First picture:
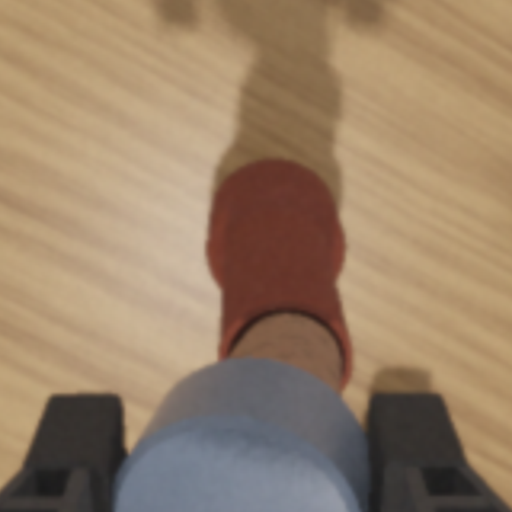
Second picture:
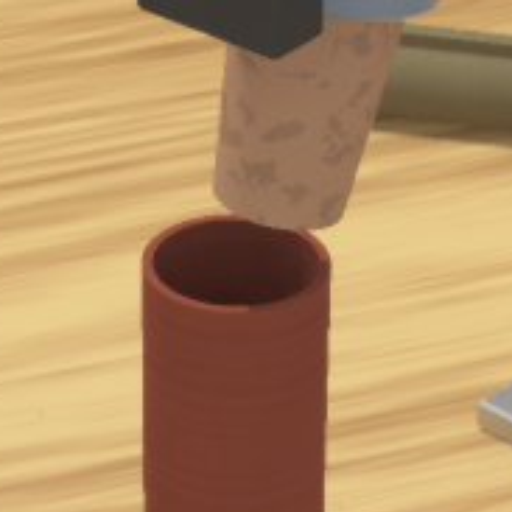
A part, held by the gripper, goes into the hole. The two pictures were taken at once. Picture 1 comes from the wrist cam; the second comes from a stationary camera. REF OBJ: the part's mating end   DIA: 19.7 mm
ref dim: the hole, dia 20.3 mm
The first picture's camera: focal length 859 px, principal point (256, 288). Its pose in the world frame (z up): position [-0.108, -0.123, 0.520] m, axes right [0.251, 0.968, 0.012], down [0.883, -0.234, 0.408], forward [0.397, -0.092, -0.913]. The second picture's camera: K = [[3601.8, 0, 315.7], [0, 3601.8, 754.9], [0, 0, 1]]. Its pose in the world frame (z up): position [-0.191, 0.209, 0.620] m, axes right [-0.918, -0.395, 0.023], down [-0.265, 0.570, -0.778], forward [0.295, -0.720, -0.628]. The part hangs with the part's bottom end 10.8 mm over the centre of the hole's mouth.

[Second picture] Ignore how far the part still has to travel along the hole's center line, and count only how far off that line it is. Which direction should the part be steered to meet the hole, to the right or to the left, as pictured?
It should be steered to the left.
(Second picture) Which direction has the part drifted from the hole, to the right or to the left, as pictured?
It has drifted to the right.
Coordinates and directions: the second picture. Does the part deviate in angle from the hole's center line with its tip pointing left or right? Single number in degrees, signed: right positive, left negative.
-10
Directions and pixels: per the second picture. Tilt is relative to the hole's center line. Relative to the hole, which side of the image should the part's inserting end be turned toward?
Right
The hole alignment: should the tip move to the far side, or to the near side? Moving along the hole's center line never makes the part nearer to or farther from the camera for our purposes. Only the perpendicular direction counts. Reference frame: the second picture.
Far side
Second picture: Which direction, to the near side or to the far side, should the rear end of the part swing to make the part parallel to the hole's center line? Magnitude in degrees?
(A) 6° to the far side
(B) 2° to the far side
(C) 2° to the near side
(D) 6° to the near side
D
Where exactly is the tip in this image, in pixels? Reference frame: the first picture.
(289, 362)
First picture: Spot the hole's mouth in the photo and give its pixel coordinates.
(285, 363)
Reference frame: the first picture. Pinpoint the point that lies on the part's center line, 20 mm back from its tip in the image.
(268, 424)
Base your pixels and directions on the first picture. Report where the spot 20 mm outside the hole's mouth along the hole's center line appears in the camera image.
(291, 429)
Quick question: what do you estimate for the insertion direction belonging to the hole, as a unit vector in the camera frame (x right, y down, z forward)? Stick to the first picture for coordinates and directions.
[-0.01, -0.41, 0.91]
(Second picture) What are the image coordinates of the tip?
(278, 200)
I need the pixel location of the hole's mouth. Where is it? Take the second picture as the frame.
(236, 262)
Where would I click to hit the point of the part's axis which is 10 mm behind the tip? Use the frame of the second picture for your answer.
(294, 122)
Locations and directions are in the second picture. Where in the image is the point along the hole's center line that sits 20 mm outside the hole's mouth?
(237, 114)
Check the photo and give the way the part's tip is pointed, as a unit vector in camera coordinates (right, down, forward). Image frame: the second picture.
[-0.19, 0.82, 0.54]
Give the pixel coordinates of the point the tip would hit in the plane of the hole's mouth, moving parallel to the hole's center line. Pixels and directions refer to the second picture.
(276, 279)
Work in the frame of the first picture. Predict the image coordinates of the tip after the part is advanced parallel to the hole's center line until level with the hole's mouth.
(286, 330)
